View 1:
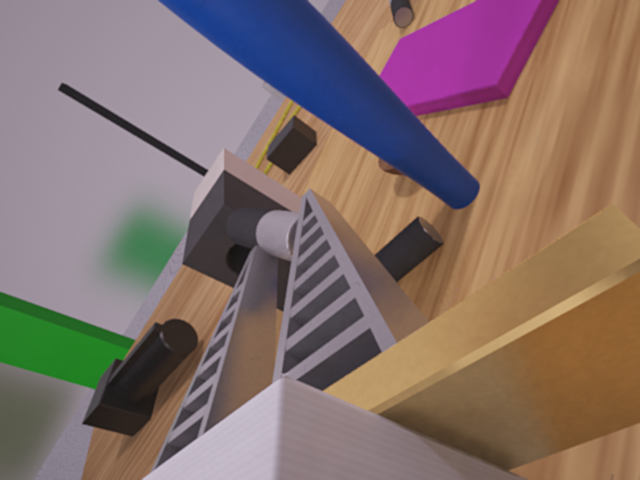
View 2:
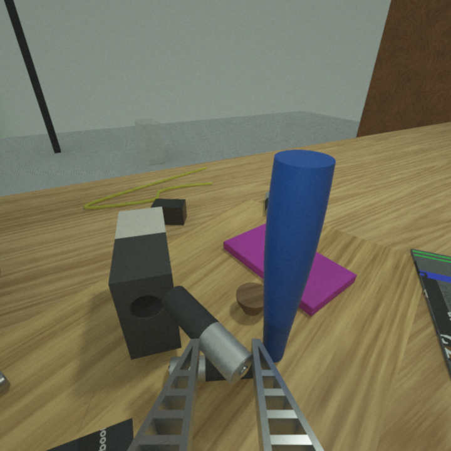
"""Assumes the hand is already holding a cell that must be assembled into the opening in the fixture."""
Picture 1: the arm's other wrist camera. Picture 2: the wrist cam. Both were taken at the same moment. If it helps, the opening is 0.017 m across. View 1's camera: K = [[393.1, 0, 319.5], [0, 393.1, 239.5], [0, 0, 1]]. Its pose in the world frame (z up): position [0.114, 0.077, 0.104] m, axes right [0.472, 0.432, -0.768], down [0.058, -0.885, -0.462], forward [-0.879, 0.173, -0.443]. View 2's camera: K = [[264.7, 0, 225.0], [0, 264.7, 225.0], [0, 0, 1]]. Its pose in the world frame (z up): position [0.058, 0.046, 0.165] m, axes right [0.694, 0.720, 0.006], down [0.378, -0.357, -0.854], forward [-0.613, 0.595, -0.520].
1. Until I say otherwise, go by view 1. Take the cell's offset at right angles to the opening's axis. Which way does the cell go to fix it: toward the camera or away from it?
Away from the camera, 19.0 mm.

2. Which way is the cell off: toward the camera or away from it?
Toward the camera, 19.0 mm.

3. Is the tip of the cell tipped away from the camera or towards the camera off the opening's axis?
away

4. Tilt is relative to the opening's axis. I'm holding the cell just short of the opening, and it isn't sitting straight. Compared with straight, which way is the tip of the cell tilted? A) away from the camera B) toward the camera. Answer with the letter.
A

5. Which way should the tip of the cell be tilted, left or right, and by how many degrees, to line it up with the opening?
Right, 20 degrees
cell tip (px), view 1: [244, 226]
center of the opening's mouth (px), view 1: [247, 258]
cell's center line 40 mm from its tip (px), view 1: [293, 236]
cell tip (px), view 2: [173, 296]
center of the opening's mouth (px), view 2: [146, 307]
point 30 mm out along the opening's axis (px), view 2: [148, 357]
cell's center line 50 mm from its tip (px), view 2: [242, 370]
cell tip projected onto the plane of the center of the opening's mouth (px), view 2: [171, 286]
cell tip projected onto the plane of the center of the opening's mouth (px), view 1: [243, 218]

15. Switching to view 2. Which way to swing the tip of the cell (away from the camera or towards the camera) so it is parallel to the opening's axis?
away

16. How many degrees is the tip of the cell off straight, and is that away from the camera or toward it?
3°, toward the camera

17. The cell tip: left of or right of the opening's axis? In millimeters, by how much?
right, 14.0 mm

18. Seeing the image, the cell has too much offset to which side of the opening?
The right
